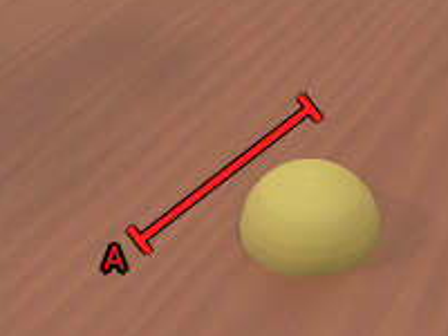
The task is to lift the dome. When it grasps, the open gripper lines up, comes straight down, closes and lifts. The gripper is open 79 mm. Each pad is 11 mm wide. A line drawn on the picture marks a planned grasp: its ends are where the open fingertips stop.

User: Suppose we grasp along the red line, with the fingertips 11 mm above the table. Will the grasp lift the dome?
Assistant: No.
